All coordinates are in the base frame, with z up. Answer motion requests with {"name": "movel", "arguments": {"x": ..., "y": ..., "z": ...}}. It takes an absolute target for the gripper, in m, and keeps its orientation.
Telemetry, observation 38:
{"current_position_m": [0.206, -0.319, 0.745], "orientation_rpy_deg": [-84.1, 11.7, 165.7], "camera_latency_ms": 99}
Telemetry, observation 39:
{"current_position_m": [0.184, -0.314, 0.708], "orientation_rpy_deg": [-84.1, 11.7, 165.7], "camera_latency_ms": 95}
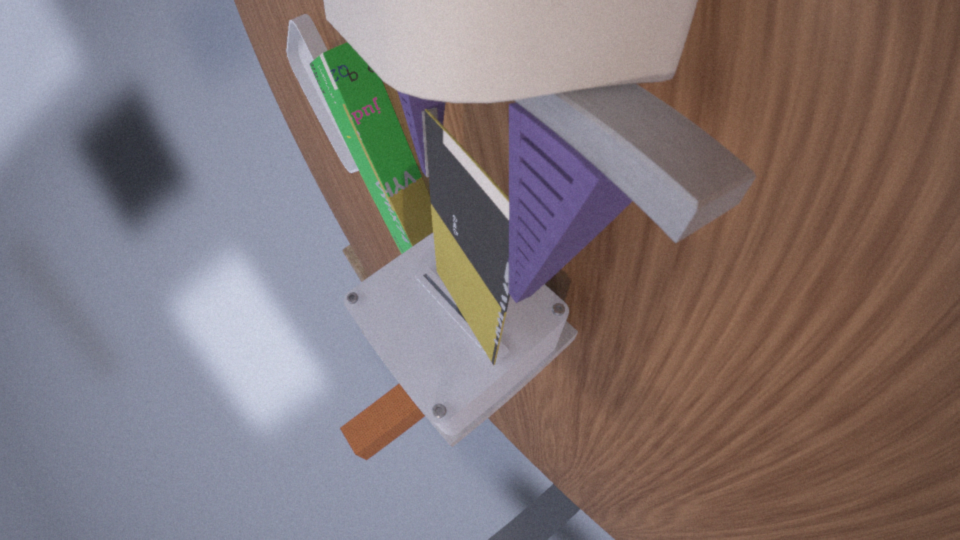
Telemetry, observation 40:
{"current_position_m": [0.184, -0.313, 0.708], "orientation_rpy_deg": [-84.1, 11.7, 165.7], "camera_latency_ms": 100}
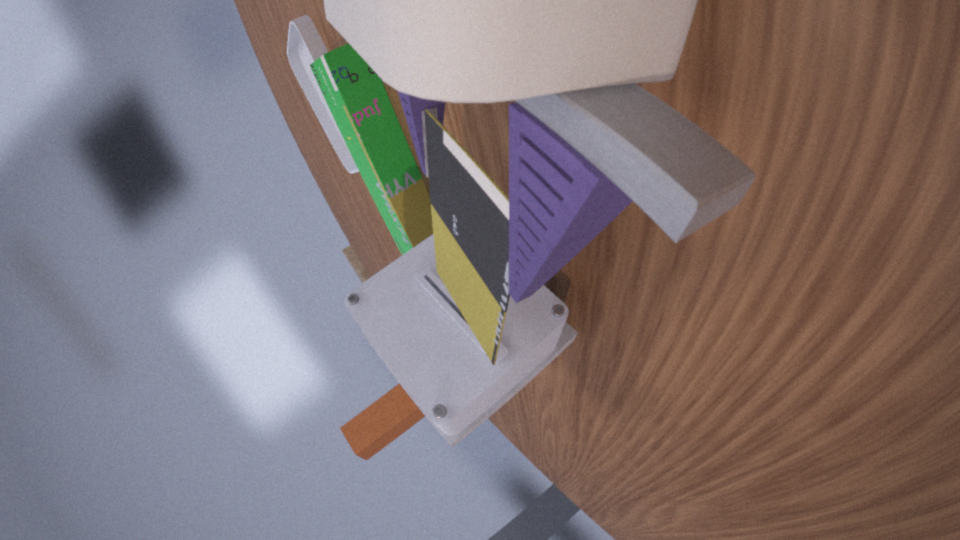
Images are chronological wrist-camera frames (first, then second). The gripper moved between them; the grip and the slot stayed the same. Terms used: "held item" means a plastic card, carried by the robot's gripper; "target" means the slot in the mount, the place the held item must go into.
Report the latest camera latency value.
100 ms
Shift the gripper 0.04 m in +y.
{"name": "movel", "arguments": {"x": 0.184, "y": -0.273, "z": 0.708}}
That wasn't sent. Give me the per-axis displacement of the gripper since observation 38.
[-0.022, 0.006, -0.037]
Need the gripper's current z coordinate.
0.708
